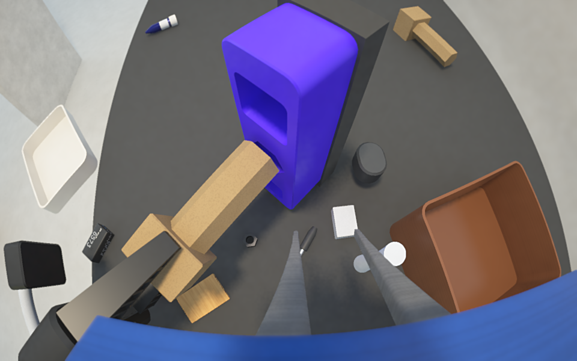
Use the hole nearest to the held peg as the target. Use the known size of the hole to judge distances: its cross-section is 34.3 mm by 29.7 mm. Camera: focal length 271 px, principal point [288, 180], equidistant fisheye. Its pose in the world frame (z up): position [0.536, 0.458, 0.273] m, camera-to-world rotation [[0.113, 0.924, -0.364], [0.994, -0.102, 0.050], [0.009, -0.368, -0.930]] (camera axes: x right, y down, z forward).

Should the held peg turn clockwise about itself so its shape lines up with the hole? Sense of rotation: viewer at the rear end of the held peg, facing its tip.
no

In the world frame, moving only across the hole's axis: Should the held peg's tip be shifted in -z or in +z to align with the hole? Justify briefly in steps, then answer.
Move down in the image ≈ 4.3 mm, along [0.70, 0.61, -0.37]
Move away from the camera ≈ 7.2 mm, along [-0.28, -0.25, -0.93]
z: 4.3 × -0.37 + 7.2 × -0.93 = -8.3 mm
Answer: -z

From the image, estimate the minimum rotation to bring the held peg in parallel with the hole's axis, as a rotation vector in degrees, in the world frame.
[-5, -4, -1]

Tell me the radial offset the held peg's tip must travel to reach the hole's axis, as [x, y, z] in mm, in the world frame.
[1.0, 0.8, -8.3]

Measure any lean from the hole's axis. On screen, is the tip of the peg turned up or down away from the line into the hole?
up

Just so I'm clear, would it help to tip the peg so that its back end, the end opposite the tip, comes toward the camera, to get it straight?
Yes

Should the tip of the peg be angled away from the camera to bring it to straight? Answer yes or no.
yes

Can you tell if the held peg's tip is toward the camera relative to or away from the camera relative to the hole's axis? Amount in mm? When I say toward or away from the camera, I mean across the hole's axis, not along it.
Can't tell exactly from this view: somewhere between 10.0 mm toward and 2.0 mm away. I'd look again from closer, or from another side.
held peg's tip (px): [261, 155]
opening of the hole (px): [267, 157]
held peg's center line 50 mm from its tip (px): [213, 208]
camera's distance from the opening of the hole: 20.0 cm
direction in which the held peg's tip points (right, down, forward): [0.66, -0.73, 0.17]
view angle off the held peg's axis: 80 degrees
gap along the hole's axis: 3.9 mm
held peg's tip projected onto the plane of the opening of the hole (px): [265, 151]
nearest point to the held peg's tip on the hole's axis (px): [263, 161]
